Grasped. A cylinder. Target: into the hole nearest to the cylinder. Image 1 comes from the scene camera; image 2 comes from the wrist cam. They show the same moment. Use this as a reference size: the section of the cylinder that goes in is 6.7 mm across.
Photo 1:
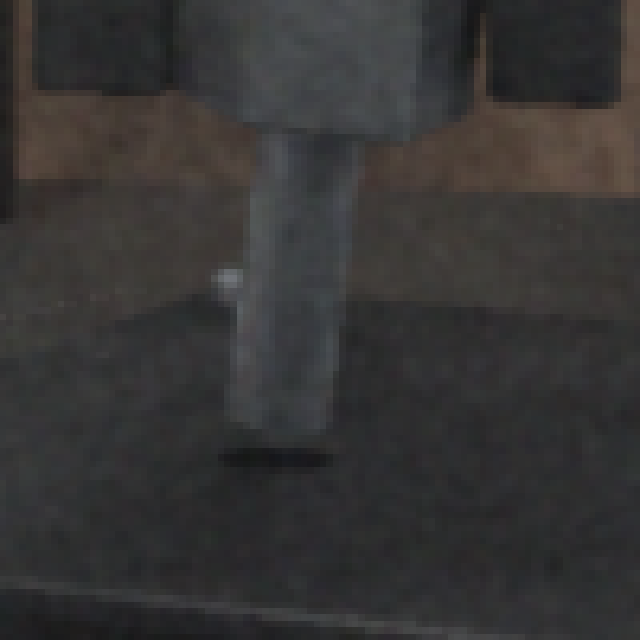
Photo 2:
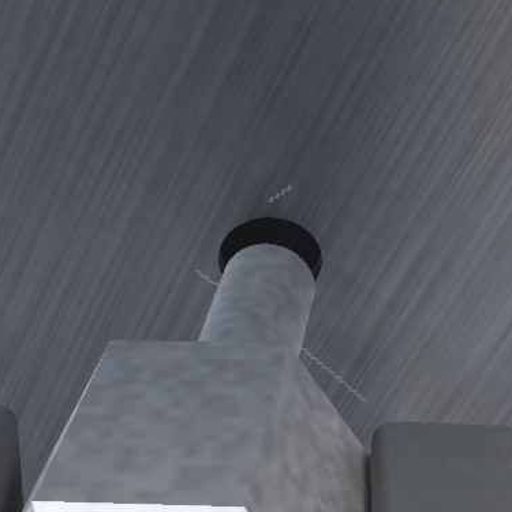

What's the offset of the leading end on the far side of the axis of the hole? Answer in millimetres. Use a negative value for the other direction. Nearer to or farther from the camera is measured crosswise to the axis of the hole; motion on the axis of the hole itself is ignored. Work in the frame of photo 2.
0
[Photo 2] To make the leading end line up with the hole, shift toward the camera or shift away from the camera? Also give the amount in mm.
0 mm
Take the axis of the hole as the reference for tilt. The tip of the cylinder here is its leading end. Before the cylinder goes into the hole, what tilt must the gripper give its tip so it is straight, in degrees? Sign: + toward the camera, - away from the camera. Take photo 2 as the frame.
+7.3°
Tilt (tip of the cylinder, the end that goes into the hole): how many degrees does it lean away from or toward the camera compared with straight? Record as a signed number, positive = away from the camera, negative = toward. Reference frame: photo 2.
7.3°
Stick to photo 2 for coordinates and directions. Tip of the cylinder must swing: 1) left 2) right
1
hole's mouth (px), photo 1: (276, 458)
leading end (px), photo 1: (276, 415)
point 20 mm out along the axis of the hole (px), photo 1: (277, 153)
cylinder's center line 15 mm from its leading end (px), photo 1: (304, 195)
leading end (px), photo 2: (268, 285)
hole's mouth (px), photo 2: (270, 260)
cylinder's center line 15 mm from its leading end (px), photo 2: (231, 404)
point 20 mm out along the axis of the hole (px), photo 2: (257, 455)
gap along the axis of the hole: 3 mm
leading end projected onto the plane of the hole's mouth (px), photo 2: (270, 261)
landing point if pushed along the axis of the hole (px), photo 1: (276, 458)
